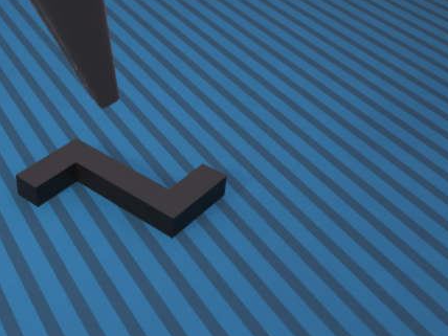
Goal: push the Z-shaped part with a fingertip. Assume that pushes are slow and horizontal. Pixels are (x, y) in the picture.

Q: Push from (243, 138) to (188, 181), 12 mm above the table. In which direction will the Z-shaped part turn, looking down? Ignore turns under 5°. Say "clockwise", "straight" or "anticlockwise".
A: clockwise
